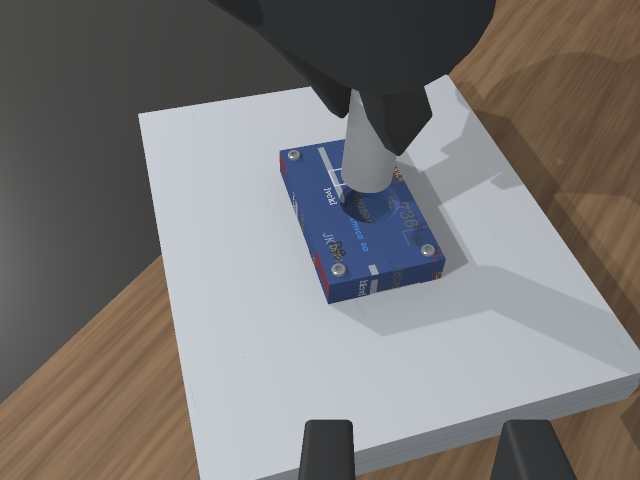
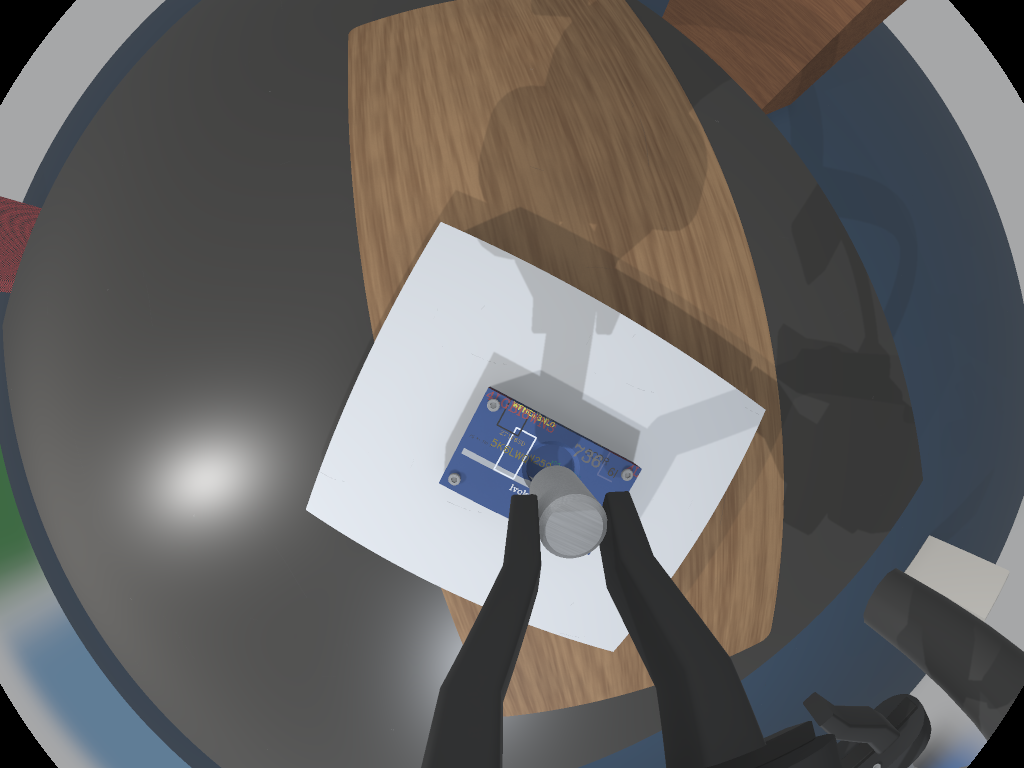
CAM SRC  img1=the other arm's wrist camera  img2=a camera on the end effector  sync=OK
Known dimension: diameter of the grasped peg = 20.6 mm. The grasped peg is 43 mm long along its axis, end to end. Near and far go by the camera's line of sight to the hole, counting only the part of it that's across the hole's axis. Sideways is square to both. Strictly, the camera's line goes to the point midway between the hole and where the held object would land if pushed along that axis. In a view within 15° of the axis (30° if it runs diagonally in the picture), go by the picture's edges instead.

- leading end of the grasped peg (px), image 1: (365, 178)
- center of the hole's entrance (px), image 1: (369, 201)
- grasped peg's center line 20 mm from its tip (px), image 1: (372, 140)
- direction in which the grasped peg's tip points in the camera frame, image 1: [-0.07, 0.66, 0.75]
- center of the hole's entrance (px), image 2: (551, 469)
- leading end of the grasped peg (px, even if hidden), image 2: (554, 489)
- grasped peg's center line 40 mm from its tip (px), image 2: (572, 525)
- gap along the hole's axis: 16.0 mm
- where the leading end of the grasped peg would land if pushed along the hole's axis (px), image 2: (550, 478)
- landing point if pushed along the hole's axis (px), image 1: (362, 205)

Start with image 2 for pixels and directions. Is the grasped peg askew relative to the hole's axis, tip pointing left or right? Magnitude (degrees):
left, 2°

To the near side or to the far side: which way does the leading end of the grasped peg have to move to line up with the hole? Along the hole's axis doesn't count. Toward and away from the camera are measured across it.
near side

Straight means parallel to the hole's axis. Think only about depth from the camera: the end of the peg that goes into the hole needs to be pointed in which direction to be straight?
Toward the camera

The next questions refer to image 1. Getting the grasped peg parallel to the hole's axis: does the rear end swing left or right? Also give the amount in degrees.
left, 3°

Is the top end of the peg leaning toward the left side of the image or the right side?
Right side
